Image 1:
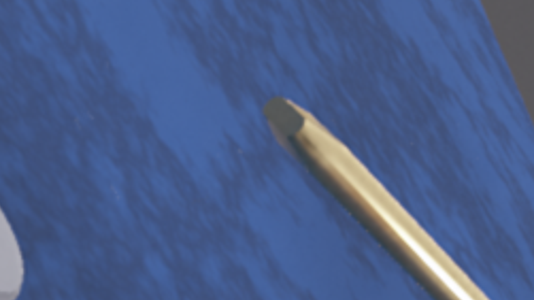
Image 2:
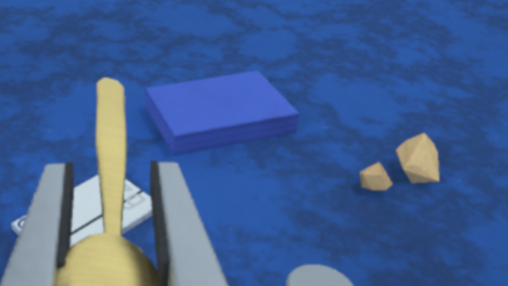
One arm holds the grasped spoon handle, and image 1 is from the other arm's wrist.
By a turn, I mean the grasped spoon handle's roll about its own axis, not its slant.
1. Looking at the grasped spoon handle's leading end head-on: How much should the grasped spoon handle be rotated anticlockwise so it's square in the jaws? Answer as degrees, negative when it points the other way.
-18
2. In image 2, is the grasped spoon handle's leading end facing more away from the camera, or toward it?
Away
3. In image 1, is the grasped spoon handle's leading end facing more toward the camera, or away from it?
Toward
